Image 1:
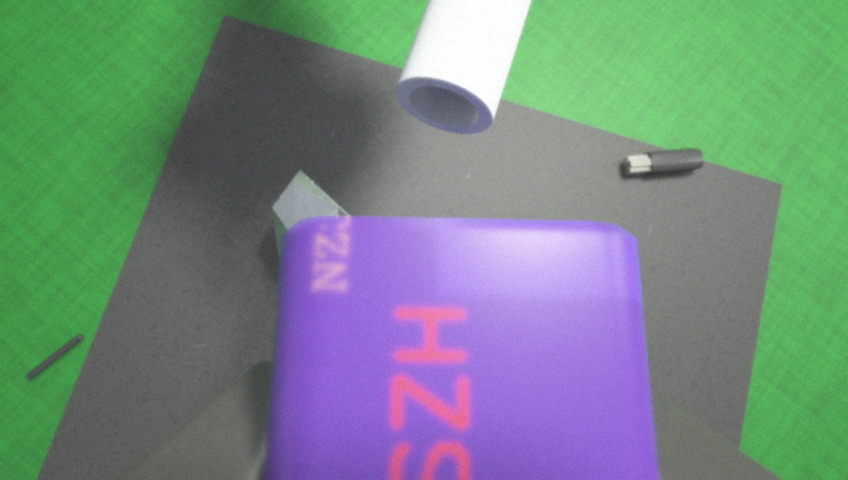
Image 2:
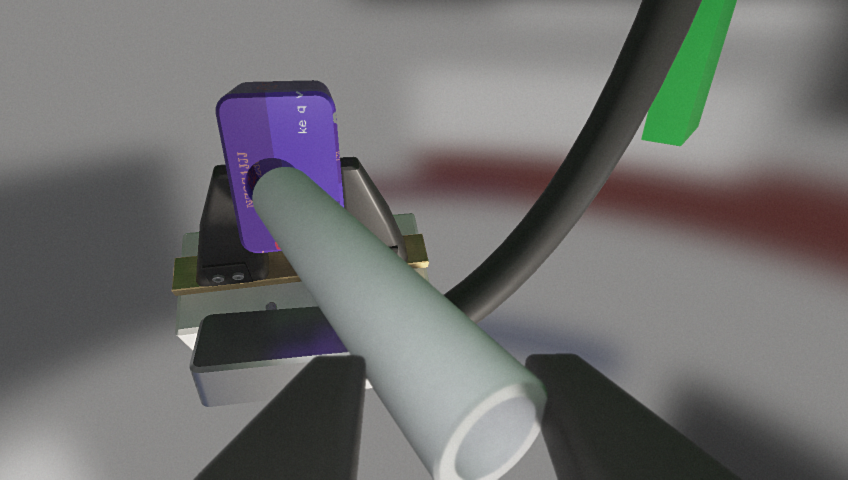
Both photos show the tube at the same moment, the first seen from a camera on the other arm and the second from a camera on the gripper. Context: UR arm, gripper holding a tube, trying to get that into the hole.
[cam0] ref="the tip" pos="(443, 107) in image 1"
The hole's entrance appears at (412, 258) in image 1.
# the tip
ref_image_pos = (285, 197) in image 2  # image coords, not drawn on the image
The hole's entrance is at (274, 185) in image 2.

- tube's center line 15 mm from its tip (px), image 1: (471, 26)
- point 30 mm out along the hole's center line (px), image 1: (415, 60)
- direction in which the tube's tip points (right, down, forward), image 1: [-0.31, 0.93, -0.18]
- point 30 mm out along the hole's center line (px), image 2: (266, 222)
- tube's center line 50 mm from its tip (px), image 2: (368, 292)
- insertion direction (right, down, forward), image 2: [-0.22, -0.41, 0.88]
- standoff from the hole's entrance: 2.47 cm
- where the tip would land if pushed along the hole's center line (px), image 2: (288, 170)
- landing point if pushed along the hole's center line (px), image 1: (444, 264)
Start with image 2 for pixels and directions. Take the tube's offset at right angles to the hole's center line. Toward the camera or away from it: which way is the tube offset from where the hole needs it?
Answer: Toward
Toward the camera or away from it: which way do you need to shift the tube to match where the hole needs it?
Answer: Away
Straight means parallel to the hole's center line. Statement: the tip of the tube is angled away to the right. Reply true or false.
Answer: false
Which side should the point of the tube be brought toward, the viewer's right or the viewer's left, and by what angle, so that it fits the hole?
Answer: The viewer's right, 17°
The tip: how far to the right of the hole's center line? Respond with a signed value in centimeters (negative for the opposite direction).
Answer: 0.33
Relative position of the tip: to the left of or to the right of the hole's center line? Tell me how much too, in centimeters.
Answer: right, 0.33 cm
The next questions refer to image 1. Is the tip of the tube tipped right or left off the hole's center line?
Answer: left
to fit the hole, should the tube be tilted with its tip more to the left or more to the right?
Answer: right
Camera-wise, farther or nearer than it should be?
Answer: Farther
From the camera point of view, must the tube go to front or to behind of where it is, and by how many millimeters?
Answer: To front, 4.5 mm
